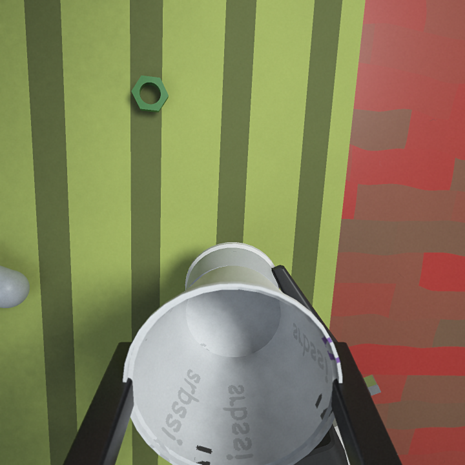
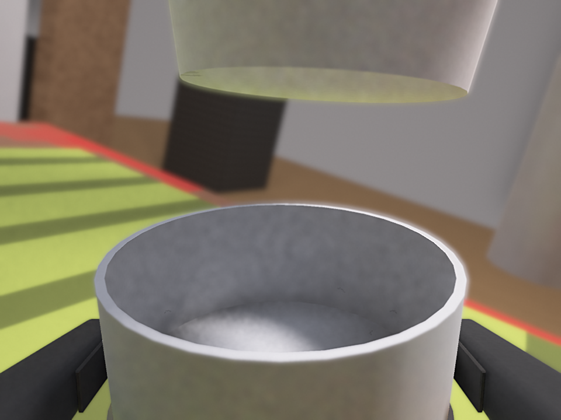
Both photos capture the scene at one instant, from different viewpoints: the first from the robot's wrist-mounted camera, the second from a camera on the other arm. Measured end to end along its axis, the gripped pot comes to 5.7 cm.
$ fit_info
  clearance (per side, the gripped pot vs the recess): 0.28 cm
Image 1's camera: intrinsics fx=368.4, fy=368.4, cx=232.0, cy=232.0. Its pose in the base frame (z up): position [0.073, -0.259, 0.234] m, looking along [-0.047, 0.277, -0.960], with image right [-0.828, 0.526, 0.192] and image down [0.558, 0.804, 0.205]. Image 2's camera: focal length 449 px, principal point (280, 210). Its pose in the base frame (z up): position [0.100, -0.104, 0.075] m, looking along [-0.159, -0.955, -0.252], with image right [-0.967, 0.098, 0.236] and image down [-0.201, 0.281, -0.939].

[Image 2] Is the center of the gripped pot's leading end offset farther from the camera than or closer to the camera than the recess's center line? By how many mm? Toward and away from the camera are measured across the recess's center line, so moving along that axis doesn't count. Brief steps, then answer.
Image 2: leading end at (320, 89), recess at (280, 253)
Image 1: leading end at (233, 313), recess at (232, 310)
Let g be the gap along the axis, d the offset away from image 2's camera, and s the offset to the right in image 2
s ≈ 6.0 mm
In image 2 it looks 27.2 mm out along the axis: 0.92 g + 0.39 d - 0.02 s = 27.2
In image 1 it looks 1.0 mm out along the axis: 0.54 g - 0.77 d - 0.34 s = 1.0
Solving: g = 24.2 mm, d = 13.0 mm
=> Farther, 13.0 mm
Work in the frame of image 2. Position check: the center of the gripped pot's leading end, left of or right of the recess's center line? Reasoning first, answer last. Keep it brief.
Leading end at (320, 89), recess at (280, 253)
Gap along the axis ≈ 24.1 mm
Pushed straight in, it lands at (316, 225)
Its miss has a component of 35.6 px right
Scale that way ≈ 5.89 px/mm
Offset = 35.6 / 5.89 = 6.0 mm
=> Right
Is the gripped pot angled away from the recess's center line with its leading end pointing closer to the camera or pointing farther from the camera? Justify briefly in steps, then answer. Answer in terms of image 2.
Leading end at (320, 89)
10 mm back along its center line: (325, 26)
If it were straight, that would be at (321, 25)
The difference has a component of 0.9 px farther from the camera
At about 0.6 px/mm, that's 0.9 / 0.6 = 1.5 mm
Its back end leans asin(1.5 / 10) = 9° that way, so its leading end points closer to the camera
=> Closer
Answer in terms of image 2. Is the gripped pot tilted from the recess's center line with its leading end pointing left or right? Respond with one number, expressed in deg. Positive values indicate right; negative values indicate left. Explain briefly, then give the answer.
Leading end at (320, 89)
10 mm back along its center line: (325, 26)
If it were straight, that would be at (321, 25)
The difference has a component of 3.6 px right
At about 6.2 px/mm, that's 3.6 / 6.2 = 0.6 mm
Its back end leans asin(0.6 / 10) = 3° that way, so its leading end points left
=> -3
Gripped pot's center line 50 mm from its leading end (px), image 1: (232, 374)
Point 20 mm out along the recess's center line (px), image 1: (232, 333)
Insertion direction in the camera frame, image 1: [0.00, -0.35, 0.94]
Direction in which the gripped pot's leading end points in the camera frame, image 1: [0.01, -0.20, 0.98]
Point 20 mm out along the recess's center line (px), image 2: (280, 123)
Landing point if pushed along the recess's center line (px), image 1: (233, 287)
